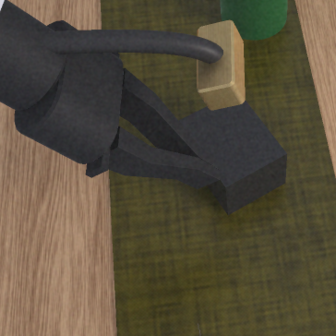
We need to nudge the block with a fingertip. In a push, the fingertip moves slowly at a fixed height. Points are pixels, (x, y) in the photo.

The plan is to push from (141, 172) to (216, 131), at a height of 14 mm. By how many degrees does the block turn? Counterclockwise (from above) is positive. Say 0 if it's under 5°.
-40
